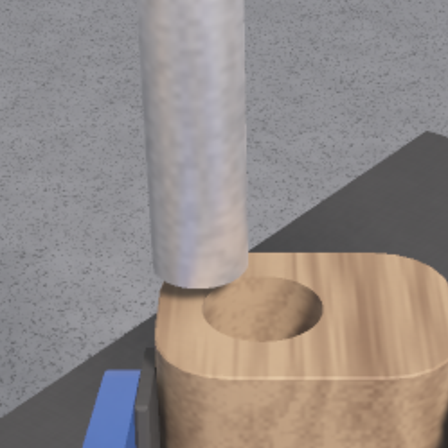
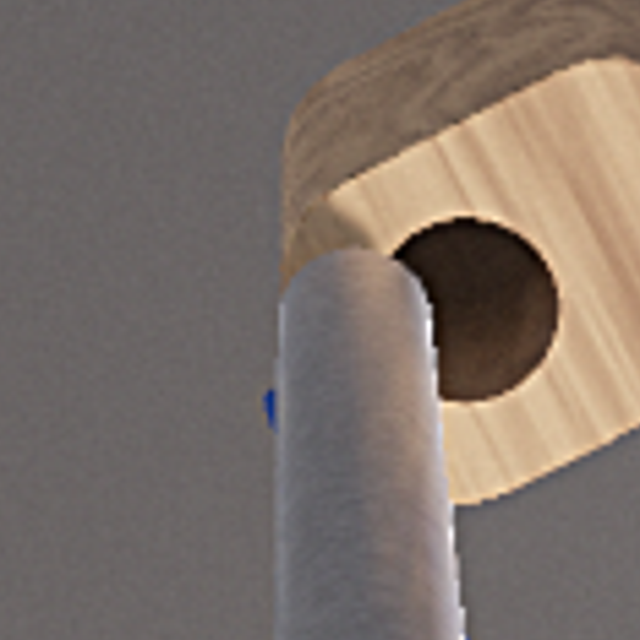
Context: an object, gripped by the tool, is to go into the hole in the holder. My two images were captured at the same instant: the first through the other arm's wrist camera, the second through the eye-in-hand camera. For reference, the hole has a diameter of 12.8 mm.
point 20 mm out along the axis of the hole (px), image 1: [262, 136]
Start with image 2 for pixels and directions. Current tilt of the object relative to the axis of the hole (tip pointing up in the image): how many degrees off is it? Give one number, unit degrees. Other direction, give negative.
1
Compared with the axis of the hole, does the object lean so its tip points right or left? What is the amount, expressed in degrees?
0°
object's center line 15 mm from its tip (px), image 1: [195, 136]
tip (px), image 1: [200, 262]
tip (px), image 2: [354, 322]
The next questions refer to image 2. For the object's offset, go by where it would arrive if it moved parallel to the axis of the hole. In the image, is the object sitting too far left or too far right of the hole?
Left
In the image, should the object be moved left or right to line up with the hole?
Right
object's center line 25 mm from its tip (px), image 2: [359, 431]
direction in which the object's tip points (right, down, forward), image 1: [0.01, 0.81, 0.58]
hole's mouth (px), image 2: [465, 311]
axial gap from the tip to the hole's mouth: 3 mm
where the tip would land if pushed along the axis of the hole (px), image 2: [353, 309]
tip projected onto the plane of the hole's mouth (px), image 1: [201, 290]
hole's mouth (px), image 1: [262, 308]
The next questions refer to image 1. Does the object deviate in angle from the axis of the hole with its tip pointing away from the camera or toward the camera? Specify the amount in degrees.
1° away
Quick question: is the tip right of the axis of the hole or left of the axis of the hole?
left
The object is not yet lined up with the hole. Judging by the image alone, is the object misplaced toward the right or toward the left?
Toward the left
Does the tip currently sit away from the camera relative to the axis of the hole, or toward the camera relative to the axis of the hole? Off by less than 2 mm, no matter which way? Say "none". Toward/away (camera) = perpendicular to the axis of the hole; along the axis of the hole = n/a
away
